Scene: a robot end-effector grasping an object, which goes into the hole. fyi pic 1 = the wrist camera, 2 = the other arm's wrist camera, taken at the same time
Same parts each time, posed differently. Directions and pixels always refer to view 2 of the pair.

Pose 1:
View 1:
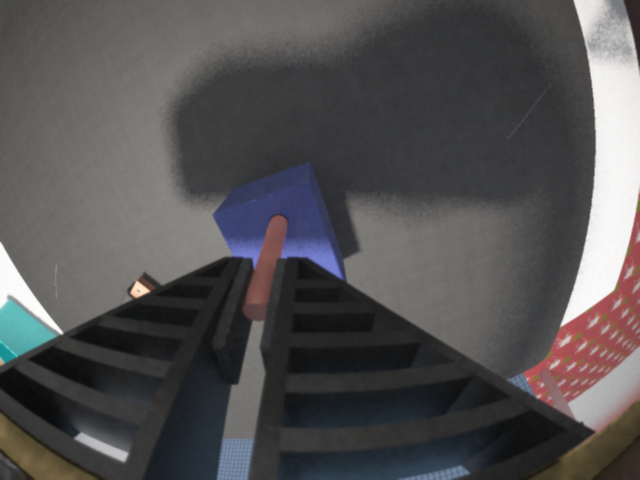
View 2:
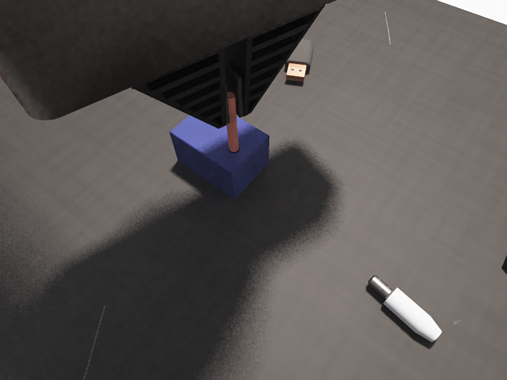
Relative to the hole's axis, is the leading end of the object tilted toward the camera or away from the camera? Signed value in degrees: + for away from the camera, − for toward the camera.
0

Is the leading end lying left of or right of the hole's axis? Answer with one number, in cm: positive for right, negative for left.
0.00

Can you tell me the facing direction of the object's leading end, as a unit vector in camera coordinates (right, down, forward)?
[0.02, 0.54, 0.84]

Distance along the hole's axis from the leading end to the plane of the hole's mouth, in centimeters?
0.02 cm

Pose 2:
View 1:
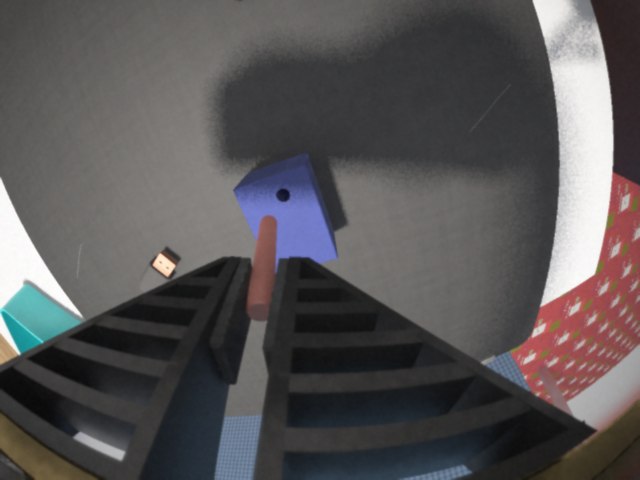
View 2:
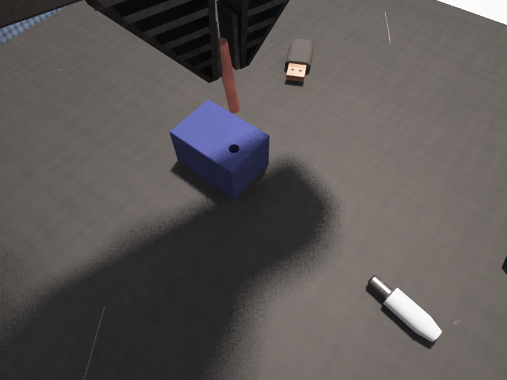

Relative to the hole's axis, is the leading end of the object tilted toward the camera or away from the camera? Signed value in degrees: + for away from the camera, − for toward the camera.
2

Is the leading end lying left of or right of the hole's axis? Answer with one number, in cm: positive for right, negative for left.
0.19

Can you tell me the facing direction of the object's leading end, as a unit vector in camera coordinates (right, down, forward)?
[0.10, 0.50, 0.86]

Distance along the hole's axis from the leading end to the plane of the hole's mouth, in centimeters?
2.96 cm

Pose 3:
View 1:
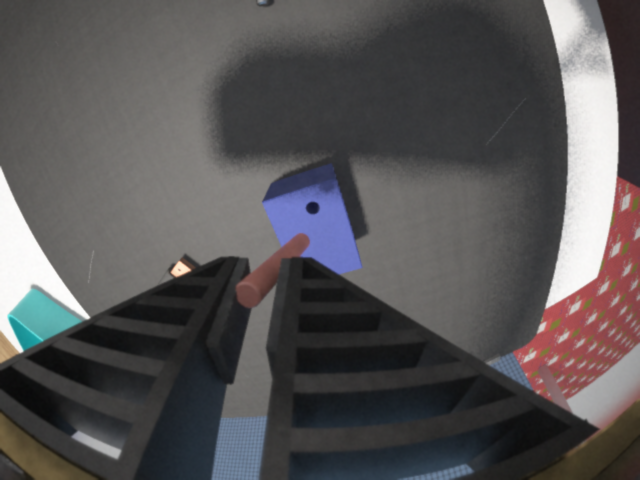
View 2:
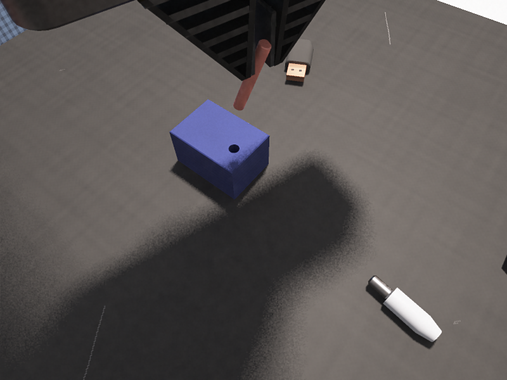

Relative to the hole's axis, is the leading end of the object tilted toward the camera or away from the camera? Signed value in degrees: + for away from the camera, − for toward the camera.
6

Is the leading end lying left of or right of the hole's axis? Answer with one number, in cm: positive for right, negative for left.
0.37

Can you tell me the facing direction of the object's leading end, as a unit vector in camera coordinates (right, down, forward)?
[-0.29, 0.45, 0.85]

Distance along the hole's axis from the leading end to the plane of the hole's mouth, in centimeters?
3.03 cm

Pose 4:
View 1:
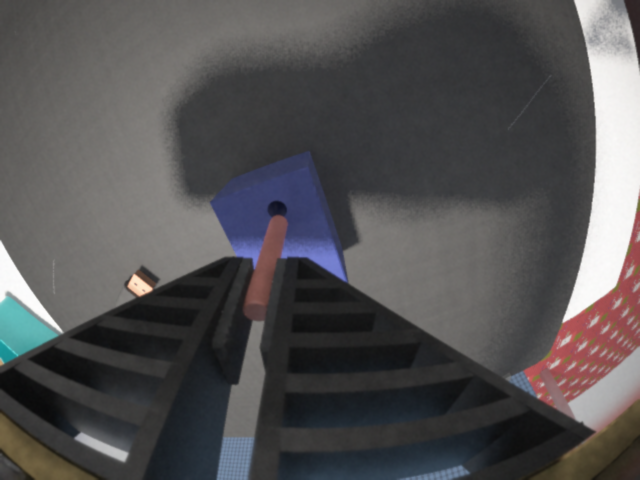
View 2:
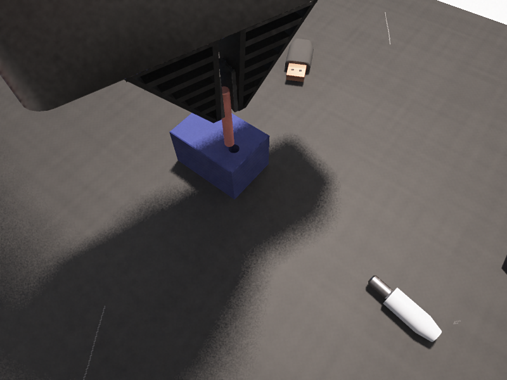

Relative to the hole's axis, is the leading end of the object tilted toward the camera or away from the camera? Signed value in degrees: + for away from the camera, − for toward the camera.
0

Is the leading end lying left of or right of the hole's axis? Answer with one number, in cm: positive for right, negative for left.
-0.21

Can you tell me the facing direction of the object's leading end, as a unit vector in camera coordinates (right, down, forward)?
[0.02, 0.54, 0.84]

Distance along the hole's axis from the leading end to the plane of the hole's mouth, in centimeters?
0.04 cm
